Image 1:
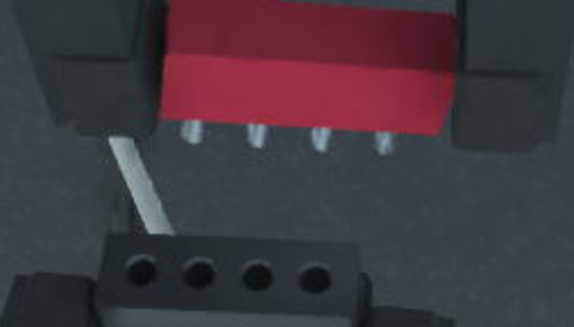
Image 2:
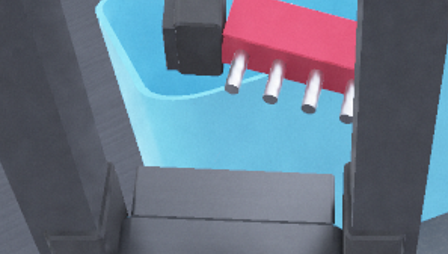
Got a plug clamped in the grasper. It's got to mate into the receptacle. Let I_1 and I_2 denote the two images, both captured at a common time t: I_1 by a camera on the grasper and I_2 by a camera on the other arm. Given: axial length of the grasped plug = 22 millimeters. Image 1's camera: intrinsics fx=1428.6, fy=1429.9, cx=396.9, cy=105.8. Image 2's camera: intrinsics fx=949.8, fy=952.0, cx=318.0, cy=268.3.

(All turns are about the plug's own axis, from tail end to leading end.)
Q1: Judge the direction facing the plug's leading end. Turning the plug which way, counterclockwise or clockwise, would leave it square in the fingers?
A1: counterclockwise
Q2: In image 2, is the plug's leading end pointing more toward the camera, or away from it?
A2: toward
